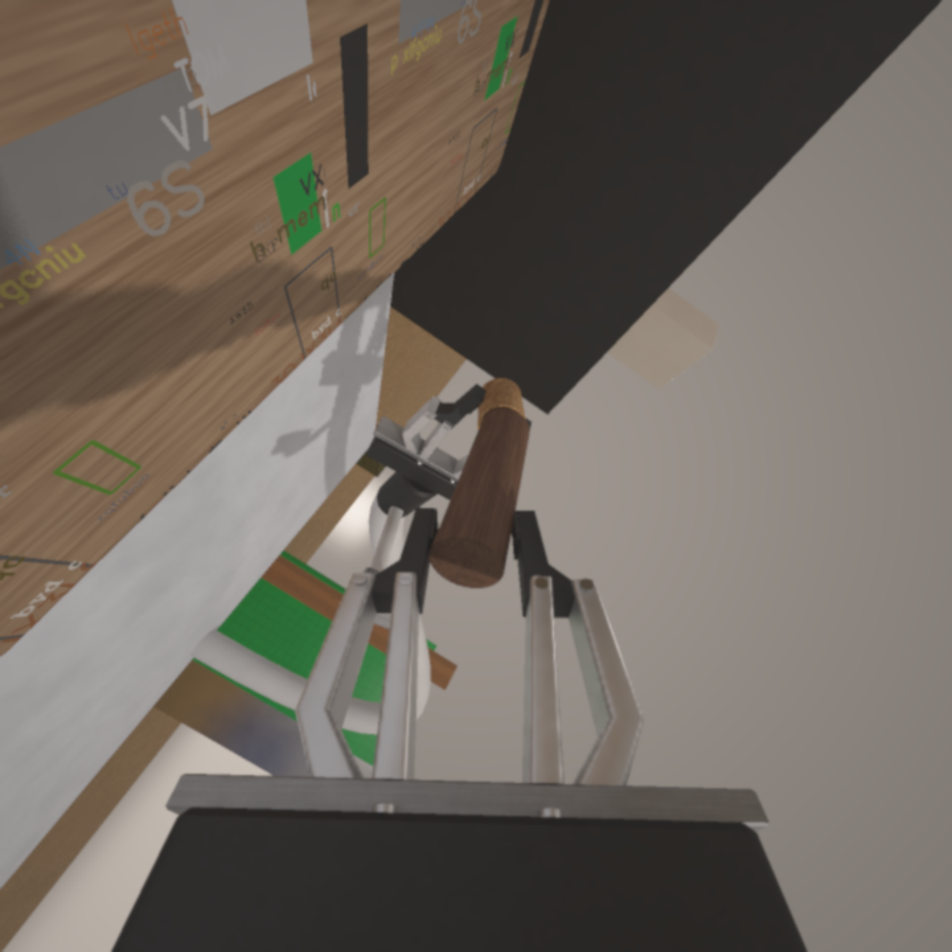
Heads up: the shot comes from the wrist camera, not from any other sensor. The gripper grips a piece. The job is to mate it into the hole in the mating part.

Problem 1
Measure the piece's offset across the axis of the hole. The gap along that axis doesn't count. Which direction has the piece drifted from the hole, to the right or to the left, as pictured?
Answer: It has drifted to the right.

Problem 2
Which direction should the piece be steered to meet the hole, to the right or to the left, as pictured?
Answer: It should be steered to the left.

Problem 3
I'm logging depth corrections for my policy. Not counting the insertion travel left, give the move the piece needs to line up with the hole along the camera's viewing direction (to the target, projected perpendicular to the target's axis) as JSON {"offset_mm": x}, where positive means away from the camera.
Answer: {"offset_mm": 11}

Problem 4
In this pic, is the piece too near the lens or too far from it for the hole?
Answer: Too near

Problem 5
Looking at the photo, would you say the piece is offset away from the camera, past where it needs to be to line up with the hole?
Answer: No

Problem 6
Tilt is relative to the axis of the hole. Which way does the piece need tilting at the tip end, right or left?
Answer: Left

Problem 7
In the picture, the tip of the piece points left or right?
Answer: right
